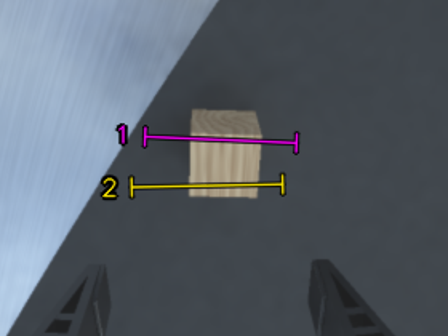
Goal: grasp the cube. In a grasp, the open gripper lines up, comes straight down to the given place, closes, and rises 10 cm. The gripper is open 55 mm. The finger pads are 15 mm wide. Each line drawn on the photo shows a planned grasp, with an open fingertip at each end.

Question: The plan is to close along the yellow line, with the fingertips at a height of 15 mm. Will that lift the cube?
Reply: Yes.
